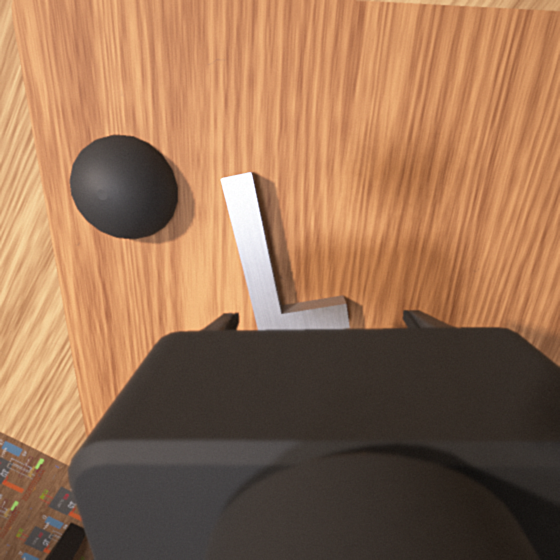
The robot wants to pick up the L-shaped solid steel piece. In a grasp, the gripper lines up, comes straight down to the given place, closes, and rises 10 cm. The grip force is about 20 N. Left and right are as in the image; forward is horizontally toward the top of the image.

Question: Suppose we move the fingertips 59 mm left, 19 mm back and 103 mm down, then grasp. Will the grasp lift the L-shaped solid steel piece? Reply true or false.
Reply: true
